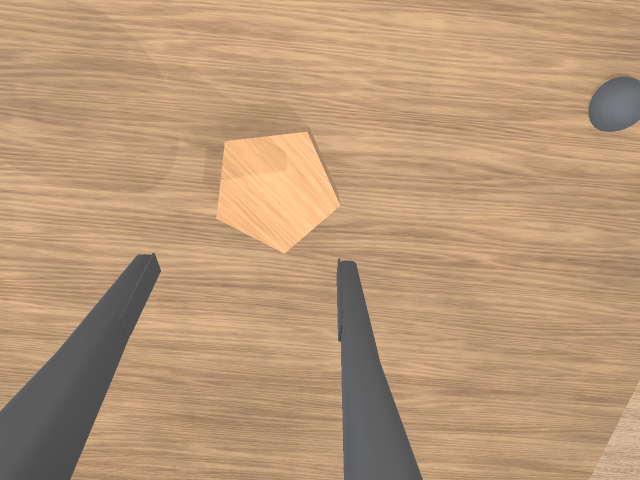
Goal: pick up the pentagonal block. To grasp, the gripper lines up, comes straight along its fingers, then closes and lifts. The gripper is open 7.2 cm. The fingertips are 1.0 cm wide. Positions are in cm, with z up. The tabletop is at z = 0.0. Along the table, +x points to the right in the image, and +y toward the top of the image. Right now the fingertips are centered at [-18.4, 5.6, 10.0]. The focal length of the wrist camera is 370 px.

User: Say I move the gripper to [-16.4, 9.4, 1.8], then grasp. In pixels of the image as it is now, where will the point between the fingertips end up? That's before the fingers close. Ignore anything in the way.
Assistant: [306, 143]

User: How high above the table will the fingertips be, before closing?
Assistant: 1.8 cm

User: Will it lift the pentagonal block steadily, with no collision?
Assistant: No

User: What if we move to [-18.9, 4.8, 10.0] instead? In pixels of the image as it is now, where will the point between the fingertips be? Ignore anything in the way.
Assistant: [237, 283]

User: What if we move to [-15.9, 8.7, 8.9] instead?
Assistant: [310, 182]

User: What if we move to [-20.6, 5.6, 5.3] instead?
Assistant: [223, 226]

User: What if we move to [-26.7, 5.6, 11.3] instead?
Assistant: [17, 278]
